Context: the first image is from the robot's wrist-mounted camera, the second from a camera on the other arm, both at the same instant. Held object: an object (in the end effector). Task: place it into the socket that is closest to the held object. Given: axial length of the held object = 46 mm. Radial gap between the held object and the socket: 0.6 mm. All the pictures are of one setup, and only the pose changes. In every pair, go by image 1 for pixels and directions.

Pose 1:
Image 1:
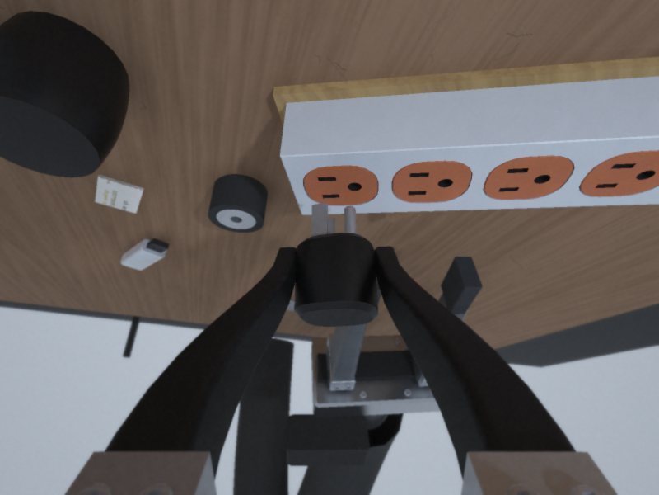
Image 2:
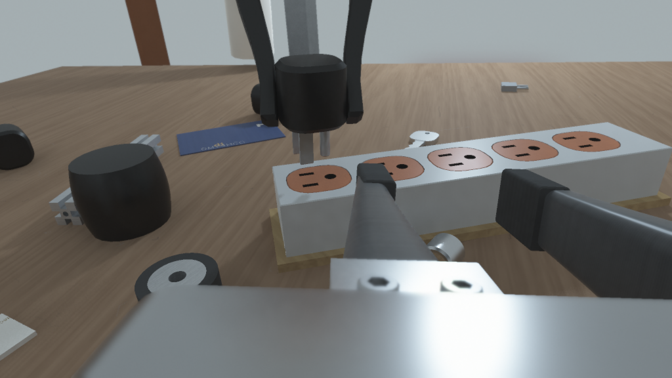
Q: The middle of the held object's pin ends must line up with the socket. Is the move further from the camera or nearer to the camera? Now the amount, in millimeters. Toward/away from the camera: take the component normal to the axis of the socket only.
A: 0.0 mm
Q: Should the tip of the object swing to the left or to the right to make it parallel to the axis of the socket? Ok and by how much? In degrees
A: 2.6 degrees right
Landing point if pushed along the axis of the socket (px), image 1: x=336, y=187

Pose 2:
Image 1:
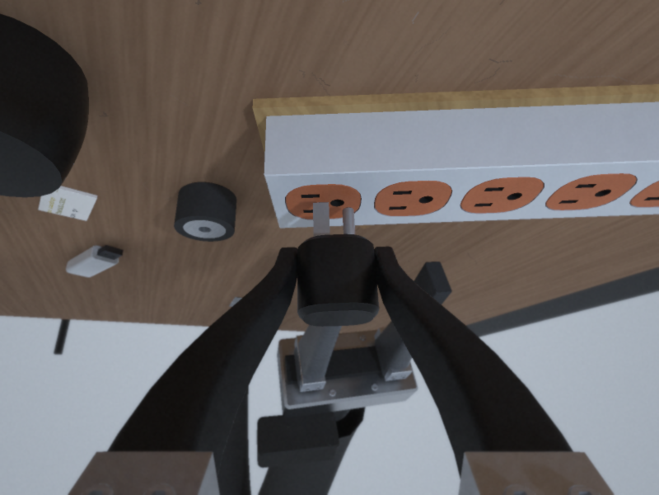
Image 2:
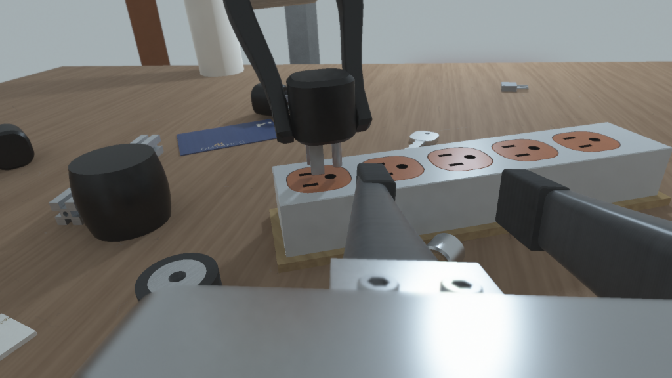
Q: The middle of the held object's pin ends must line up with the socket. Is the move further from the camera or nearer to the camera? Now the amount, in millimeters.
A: 1.6 mm further
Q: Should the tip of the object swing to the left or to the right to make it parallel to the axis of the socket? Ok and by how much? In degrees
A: 0.0 degrees
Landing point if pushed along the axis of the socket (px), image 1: x=333, y=201

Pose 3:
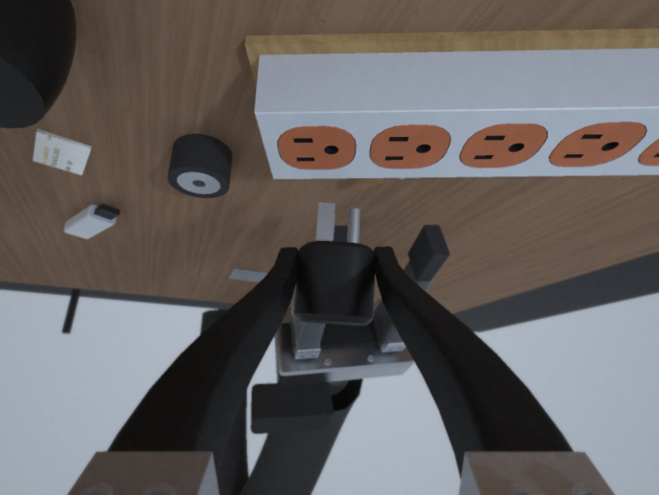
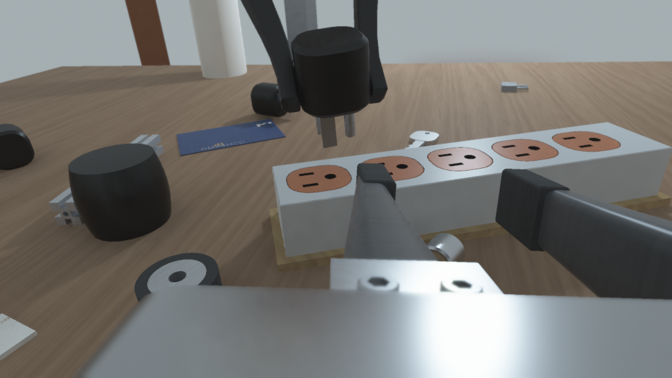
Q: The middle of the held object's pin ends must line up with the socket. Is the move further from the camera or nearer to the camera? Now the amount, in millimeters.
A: 7.7 mm nearer
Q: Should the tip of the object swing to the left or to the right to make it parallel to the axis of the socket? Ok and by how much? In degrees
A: 3.8 degrees left
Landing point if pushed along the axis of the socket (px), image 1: x=339, y=161

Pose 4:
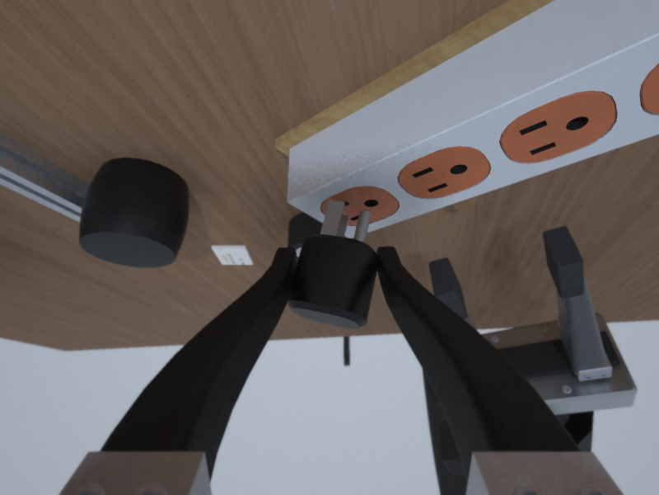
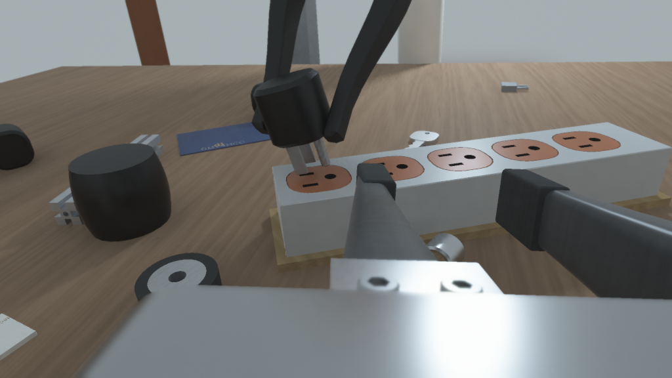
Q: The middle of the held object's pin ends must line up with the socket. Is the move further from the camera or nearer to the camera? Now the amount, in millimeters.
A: 4.7 mm further
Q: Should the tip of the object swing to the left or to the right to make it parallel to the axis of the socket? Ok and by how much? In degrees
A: 13.7 degrees left
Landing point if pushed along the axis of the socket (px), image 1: x=351, y=202

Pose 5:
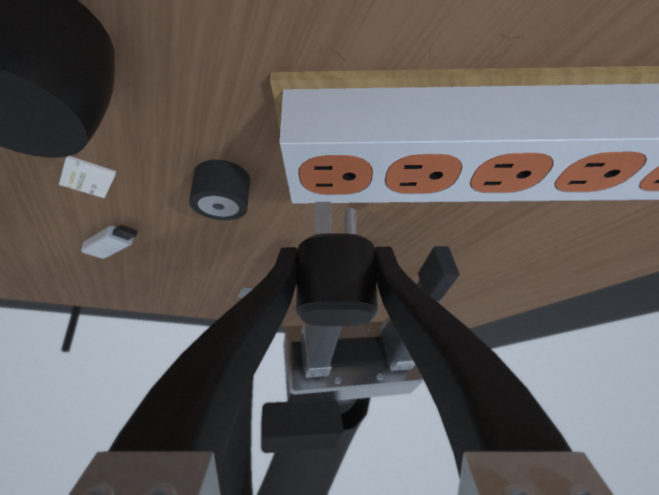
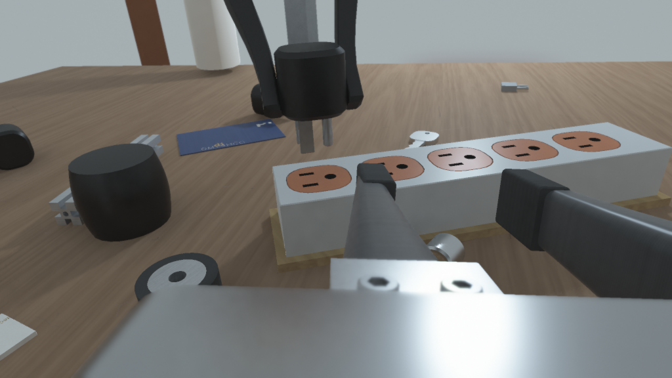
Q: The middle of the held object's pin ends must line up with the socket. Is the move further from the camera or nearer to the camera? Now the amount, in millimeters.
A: 0.0 mm
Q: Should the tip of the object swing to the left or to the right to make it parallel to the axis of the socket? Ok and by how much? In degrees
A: 0.0 degrees
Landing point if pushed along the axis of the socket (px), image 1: x=335, y=176
